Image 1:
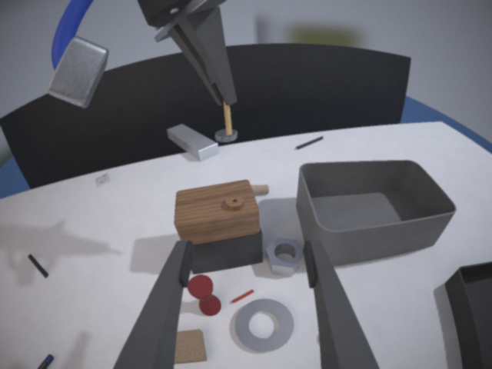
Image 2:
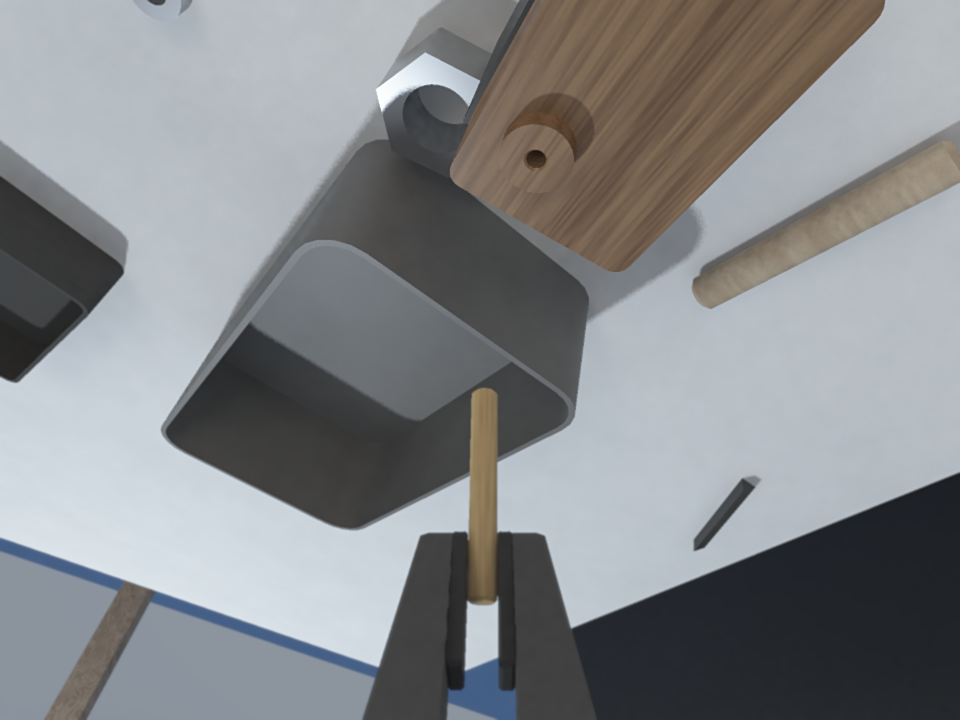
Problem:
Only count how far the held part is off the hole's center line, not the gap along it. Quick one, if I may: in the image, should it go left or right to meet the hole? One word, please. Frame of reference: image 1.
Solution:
left

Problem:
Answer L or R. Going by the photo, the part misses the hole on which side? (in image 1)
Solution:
R

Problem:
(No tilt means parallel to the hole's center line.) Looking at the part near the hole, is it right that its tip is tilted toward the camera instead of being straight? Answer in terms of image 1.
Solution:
Yes

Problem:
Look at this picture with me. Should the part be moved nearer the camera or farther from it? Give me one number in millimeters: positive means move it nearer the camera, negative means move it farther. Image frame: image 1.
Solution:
+2 mm

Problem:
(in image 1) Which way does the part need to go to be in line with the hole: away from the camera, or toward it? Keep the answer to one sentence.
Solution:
It needs to go toward the camera.

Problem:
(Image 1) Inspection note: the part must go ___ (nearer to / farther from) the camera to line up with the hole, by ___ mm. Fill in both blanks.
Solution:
Nearer to, 2 mm
